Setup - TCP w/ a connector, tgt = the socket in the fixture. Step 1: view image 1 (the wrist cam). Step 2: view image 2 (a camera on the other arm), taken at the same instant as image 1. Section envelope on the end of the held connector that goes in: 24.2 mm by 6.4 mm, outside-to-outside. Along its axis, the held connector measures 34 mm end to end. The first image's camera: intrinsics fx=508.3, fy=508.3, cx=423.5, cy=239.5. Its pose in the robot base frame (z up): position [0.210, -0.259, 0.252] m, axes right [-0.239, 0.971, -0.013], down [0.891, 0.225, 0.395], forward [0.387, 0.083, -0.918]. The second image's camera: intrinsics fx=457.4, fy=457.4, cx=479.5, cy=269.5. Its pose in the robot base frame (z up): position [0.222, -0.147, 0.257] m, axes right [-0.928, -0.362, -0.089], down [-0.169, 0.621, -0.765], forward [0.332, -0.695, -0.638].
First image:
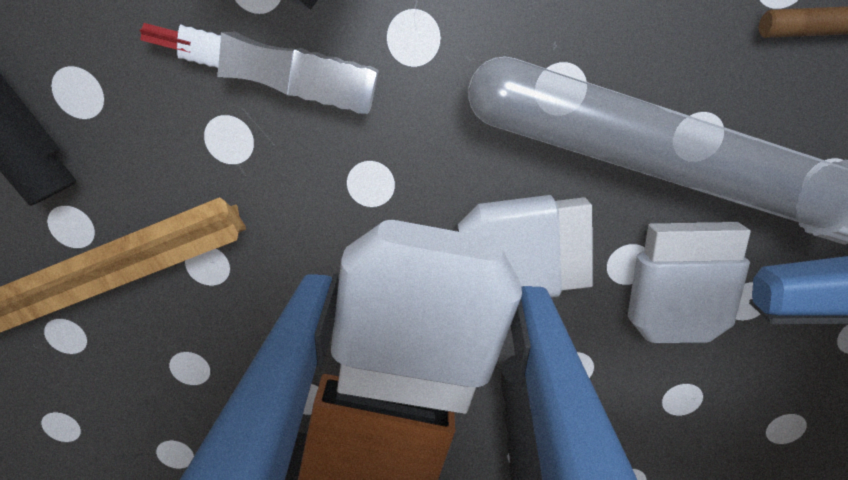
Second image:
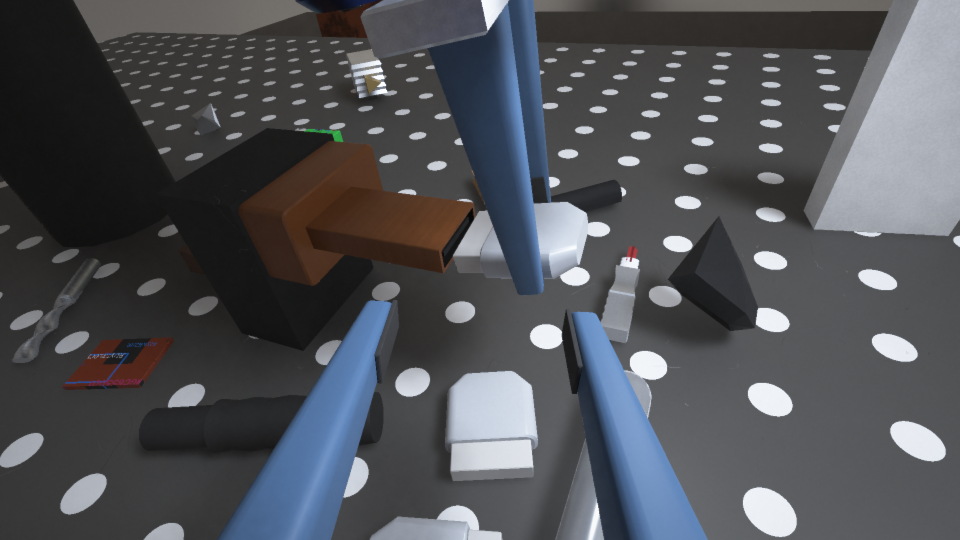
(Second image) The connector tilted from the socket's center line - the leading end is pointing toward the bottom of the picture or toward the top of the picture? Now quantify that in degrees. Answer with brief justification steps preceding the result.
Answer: Leading end at (469,240)
30 mm back along its center line: (566,238)
If it were straight, that would be at (566,256)
The difference has a component of 17.6 px toward the top of the picture
At about 3.57 px/mm, that's 17.6 / 3.57 = 4.9 mm
Its tail end leans asin(4.9 / 30) = 9° that way, so its leading end points toward the bottom of the picture
Answer: 9 deg down
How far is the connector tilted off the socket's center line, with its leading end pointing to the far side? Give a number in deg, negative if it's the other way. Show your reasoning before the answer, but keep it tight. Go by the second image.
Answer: If it were straight, the connector would be seen about 69° from end-on
It's seen about 65° from end-on
Its tail end leans 69 - 65 = 4° to the near side, so its leading end points to the far side
Answer: 4
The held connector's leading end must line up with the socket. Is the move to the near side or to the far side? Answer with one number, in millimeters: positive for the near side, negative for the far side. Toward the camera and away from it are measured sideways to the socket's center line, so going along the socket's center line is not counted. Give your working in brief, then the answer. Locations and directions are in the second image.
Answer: The second image: leading end at (469,240), socket at (459,236)
The first image: leading end at (403,390), socket at (387,402)
Let g be the gap along the axis, d the offset away from the second image's camera, and s the offset downward in the second image
s ≈ 0.7 mm
In the second image it looks 3.1 mm out along the axis: 0.92 g + 0.39 d = 3.1
In the first image it looks 2.4 mm across the axis (right is positive): -0.84 d + 0.54 s = 2.4
Solving: g = 4.4 mm, d = -2.4 mm
Answer: -2.4
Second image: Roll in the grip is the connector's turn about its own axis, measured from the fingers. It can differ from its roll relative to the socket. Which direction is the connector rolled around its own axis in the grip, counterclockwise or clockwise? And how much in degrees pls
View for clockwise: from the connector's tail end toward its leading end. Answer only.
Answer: 1 deg clockwise
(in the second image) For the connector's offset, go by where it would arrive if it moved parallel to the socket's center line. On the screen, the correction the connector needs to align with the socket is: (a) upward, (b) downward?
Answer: (a) upward
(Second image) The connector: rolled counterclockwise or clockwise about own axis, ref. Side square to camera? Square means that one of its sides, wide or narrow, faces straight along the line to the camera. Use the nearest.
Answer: Counterclockwise
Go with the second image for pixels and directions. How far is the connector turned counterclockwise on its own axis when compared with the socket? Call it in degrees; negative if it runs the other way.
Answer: 0
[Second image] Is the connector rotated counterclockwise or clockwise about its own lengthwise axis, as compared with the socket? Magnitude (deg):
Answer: 0 deg
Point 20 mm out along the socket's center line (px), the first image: (410,315)
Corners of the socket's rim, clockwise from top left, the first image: (327,378), (447,403), (449,427), (320,401)
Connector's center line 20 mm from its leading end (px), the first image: (423,310)
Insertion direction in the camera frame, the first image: [-0.24, 0.89, 0.39]
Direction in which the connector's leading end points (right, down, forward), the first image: [-0.18, 0.82, 0.54]
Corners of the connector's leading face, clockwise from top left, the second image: (478,210), (483,227), (458,273), (451,256)
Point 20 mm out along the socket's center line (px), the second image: (520,246)
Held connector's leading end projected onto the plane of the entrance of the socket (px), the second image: (455,238)
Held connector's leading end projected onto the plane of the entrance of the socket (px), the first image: (398,408)
